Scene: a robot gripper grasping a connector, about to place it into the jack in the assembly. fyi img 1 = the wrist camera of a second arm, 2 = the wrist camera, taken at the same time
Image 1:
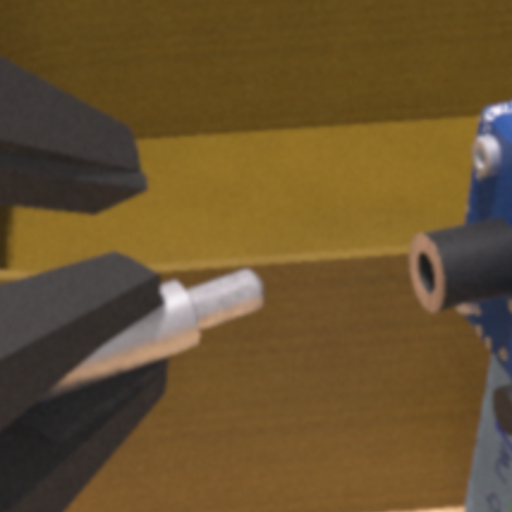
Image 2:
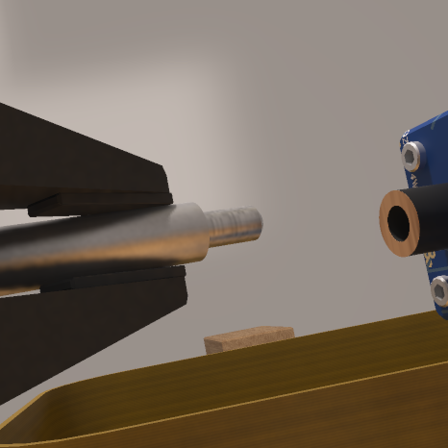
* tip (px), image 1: (257, 287)
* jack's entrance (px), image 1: (426, 273)
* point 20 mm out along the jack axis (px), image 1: (292, 302)
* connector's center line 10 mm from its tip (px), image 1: (190, 310)
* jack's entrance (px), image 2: (398, 223)
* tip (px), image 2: (256, 222)
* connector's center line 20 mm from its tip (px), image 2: (139, 240)
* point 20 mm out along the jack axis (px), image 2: (290, 241)
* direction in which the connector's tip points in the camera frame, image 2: [0.87, -0.13, 0.47]
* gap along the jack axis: 25.1 mm
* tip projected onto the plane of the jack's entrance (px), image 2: (393, 201)
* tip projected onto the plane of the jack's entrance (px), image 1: (428, 250)
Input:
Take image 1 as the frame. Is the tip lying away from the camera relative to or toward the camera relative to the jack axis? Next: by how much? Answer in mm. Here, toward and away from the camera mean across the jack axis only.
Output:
2.4 mm toward
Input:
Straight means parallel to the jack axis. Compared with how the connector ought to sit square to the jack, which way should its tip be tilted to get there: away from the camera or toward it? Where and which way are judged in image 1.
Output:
Toward it
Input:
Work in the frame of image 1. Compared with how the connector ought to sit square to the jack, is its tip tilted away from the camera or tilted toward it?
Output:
Away from the camera
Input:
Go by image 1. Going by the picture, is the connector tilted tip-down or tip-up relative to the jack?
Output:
tip-up
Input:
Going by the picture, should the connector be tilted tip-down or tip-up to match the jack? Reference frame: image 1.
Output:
tip-down
